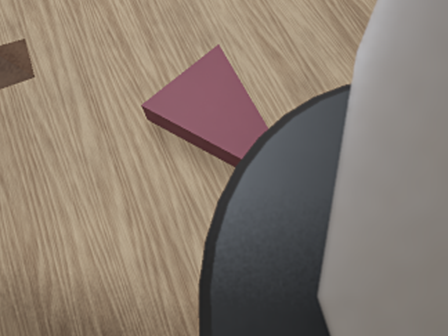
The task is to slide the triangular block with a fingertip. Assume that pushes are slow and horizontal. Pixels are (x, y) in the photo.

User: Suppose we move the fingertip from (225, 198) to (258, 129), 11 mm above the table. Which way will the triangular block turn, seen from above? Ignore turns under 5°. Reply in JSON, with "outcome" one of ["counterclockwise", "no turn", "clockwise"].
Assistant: {"outcome": "counterclockwise"}
